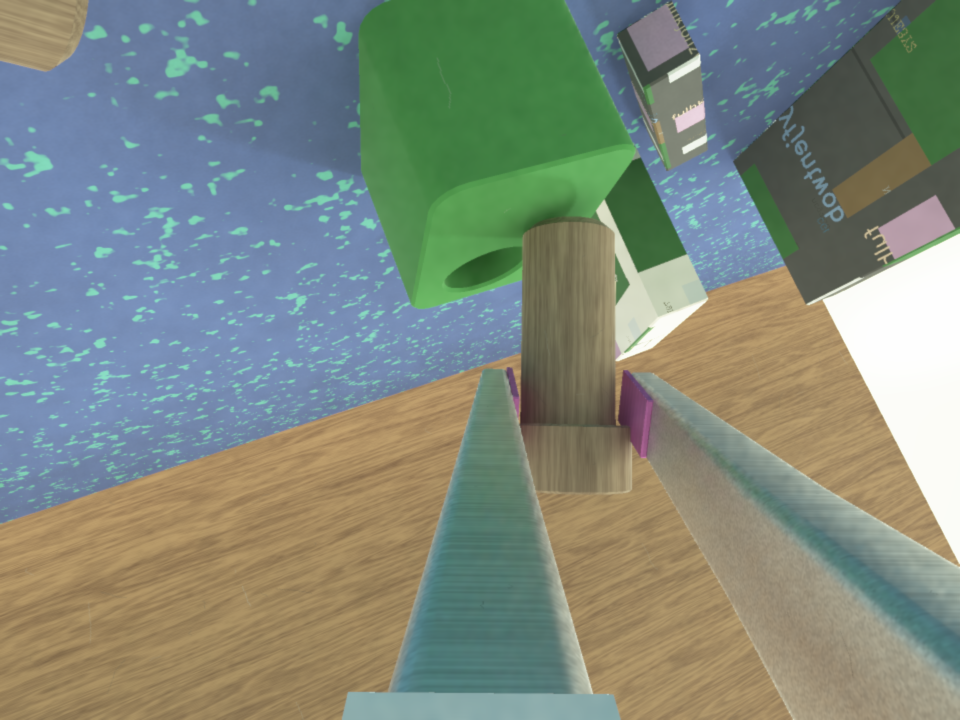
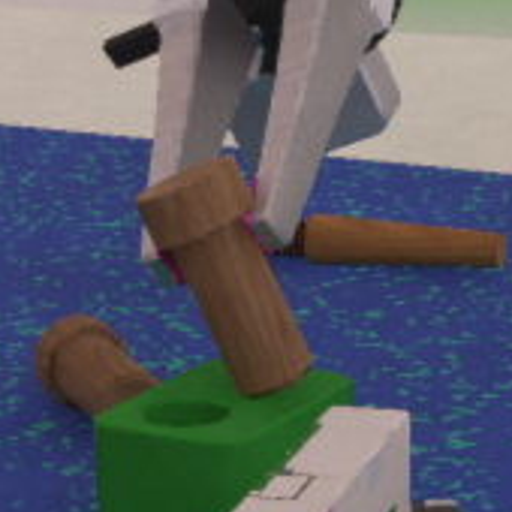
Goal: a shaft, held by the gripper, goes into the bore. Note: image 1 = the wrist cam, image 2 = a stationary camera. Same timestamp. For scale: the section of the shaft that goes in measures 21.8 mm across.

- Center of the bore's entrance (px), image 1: (486, 270)
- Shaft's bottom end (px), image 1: (568, 229)
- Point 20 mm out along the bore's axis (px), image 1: (514, 338)
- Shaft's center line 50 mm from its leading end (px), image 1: (567, 440)
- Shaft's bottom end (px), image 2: (278, 383)
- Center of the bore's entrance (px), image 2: (185, 412)
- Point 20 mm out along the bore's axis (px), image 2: (182, 338)
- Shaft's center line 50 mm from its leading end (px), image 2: (200, 214)
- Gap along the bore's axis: 3.6 mm
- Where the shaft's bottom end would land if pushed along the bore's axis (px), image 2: (279, 396)
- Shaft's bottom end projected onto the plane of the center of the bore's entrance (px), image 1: (562, 216)
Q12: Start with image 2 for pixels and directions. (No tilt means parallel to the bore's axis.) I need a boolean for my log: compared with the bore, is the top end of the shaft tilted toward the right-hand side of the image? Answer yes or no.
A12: no
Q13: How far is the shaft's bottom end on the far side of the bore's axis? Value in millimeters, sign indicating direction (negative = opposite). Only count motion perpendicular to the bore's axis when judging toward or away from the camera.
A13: 10.8
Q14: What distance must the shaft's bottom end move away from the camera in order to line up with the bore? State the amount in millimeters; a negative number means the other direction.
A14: -10.8
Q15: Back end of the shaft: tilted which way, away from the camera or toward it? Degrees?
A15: Away from the camera, 3.2°
